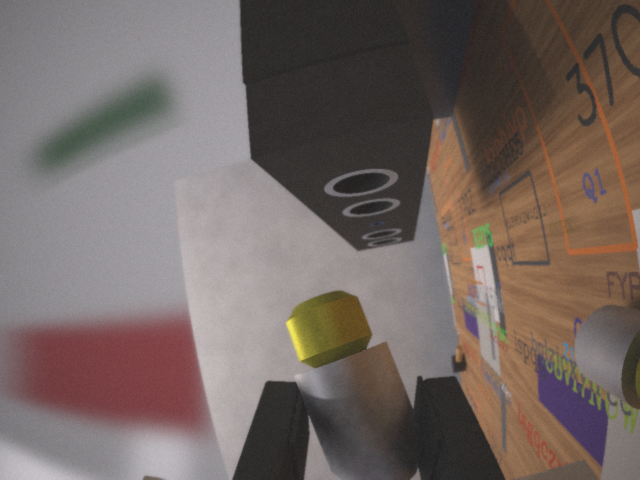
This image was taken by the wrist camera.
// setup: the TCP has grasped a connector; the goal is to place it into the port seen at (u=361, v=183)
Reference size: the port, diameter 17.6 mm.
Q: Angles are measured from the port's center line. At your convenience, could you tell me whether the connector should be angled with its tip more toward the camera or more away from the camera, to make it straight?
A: Toward

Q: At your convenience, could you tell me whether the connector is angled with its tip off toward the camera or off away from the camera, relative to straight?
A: Away

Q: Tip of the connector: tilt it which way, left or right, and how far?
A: 13° to the right

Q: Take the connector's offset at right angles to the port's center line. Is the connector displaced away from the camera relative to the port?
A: No

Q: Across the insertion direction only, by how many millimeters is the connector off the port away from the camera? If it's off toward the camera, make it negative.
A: -21.8 mm

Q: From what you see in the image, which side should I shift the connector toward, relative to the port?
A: The right

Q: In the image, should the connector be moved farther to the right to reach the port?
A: Yes

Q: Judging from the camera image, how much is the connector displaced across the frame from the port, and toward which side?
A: 15.8 mm toward the left
